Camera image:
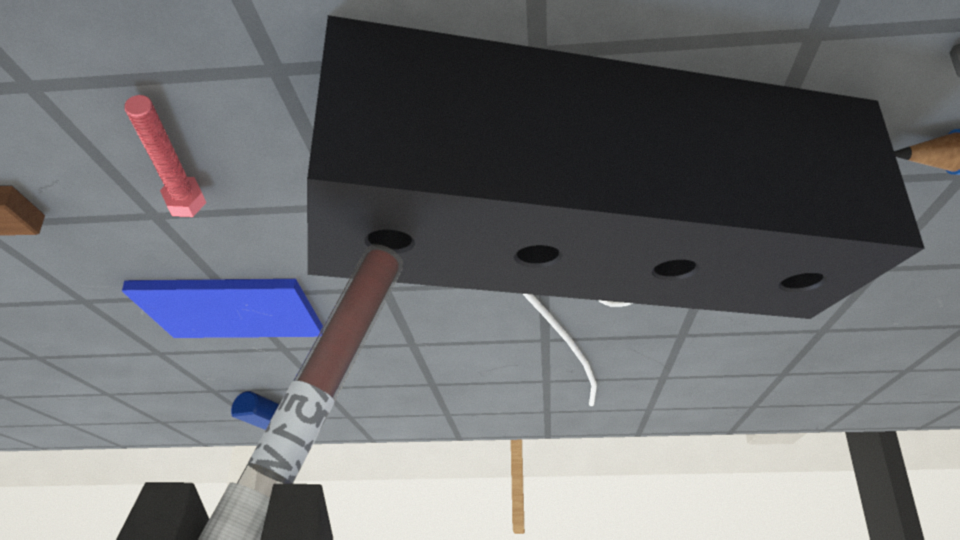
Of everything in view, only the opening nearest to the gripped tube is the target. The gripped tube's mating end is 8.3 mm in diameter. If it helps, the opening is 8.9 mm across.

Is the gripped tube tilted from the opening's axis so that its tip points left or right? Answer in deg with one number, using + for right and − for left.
21

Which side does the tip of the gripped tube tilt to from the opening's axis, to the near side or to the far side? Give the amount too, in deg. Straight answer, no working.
2° to the far side
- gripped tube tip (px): (385, 256)
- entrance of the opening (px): (389, 242)
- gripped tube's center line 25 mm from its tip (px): (328, 363)
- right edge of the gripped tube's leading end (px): (402, 263)
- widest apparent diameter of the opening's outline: 44 px
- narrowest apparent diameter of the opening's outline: 21 px
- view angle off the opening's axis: 61°
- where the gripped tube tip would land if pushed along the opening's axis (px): (386, 241)
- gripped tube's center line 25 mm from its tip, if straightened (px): (378, 376)
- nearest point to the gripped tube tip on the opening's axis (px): (388, 256)
